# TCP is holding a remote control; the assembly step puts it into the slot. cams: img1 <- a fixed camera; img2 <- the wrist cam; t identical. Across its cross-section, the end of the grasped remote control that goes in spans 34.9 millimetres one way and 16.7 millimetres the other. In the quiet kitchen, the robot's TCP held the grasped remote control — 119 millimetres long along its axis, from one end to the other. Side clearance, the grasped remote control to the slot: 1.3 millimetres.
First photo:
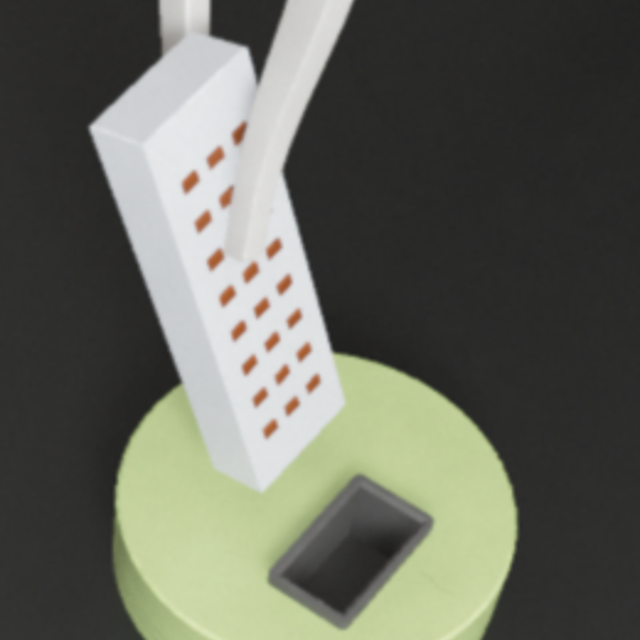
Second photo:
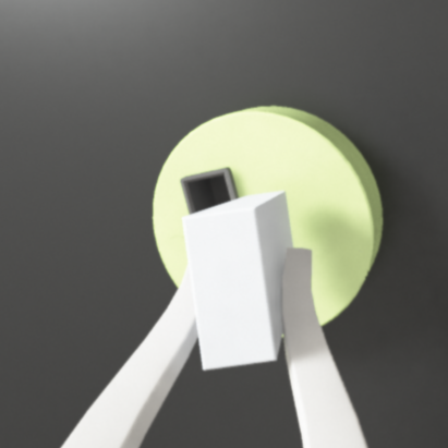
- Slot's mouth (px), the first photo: (352, 546)
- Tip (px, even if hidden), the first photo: (280, 437)
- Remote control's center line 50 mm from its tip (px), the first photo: (237, 305)
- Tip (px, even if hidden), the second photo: (272, 233)
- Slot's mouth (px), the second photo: (215, 218)
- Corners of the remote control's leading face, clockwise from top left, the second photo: (248, 196), (284, 191), (296, 271), (259, 276)
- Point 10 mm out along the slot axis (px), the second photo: (205, 224)
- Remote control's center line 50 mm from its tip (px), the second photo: (260, 249)
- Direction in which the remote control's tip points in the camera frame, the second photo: [0.02, 0.02, 1.00]
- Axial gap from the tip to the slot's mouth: 12.8 mm
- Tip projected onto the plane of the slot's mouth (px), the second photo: (281, 225)
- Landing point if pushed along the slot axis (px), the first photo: (274, 466)

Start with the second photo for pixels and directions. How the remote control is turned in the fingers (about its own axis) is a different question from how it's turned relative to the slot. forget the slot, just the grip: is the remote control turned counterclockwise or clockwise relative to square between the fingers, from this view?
counterclockwise

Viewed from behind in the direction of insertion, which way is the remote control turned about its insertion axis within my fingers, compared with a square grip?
Anticlockwise

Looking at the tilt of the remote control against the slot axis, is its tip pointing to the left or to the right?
Left

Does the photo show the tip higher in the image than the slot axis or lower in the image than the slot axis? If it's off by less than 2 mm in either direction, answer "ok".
ok

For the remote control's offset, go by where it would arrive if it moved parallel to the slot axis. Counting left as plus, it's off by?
-32.2 mm

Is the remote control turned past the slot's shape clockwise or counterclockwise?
clockwise

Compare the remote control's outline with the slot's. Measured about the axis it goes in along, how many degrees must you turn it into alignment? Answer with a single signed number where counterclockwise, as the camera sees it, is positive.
+5 degrees

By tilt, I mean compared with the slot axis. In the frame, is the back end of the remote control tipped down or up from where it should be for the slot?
up

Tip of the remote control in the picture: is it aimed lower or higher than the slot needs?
lower
